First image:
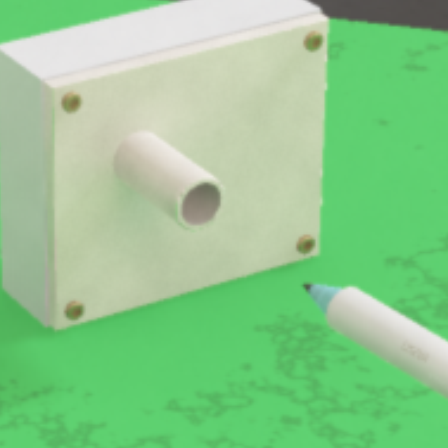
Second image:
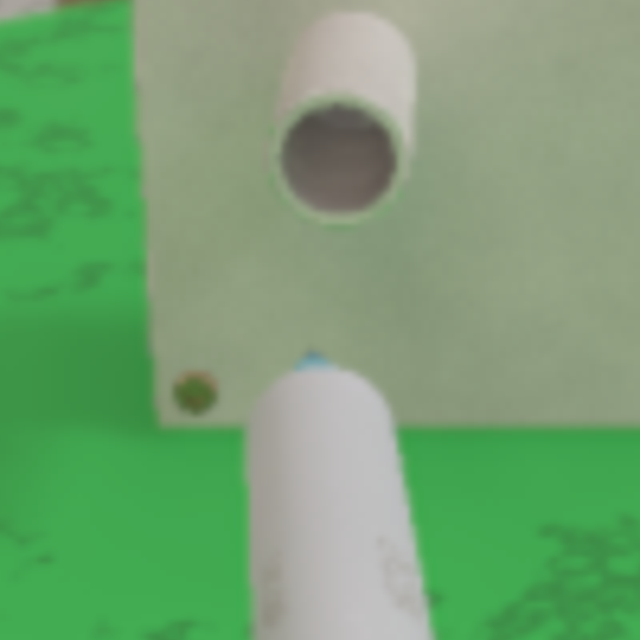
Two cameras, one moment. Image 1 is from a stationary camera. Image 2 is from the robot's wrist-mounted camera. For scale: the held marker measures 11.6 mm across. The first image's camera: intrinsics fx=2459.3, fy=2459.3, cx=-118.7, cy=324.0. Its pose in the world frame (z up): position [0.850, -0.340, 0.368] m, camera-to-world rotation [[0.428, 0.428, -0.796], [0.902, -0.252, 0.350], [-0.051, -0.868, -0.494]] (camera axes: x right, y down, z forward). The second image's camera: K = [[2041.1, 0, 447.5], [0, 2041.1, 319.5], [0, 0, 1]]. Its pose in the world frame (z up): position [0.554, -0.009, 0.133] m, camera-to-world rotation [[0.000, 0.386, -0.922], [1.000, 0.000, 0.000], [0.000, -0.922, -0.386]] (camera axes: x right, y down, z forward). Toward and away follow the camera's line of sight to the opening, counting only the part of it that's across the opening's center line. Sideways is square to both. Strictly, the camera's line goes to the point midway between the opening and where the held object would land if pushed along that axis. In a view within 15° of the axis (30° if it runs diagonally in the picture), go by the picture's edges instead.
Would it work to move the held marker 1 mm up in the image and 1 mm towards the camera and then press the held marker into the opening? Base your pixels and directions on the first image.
Not yet. Tilt the held marker's tail end 4 degrees down in the image and 4 degrees towards the camera, pivoting on its leading end. Then make that move, and guide it straight in.
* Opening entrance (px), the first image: [201, 204]
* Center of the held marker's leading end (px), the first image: [304, 284]
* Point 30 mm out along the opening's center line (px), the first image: [262, 249]
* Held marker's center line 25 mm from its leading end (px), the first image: [370, 324]
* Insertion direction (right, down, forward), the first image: [-0.43, -0.43, 0.80]
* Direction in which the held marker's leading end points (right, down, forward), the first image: [-0.52, -0.40, 0.75]
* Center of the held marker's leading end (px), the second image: [311, 356]
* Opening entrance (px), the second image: [338, 159]
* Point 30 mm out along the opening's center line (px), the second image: [322, 259]
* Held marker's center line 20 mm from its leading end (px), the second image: [322, 460]
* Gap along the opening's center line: 49 mm
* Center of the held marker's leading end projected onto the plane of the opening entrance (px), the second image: [339, 173]
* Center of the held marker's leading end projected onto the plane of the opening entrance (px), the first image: [201, 209]
